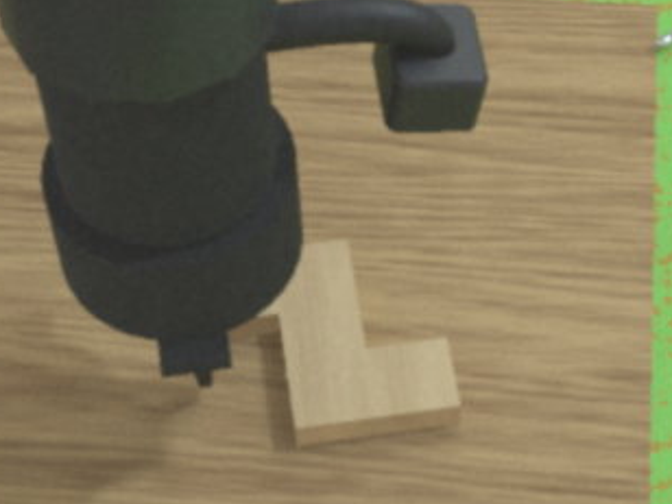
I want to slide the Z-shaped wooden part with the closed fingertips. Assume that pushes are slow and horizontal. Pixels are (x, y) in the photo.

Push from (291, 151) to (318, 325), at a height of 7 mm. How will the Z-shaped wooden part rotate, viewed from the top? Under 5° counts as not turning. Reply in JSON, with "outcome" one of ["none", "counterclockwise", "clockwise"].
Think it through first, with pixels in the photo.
In the photo, it goes mostly down.
The center of mass is at (323, 340).
The push's line passes through the center of mass.
Pushing down, through the center of mass, slides it with almost no turn.
Answer: {"outcome": "none"}
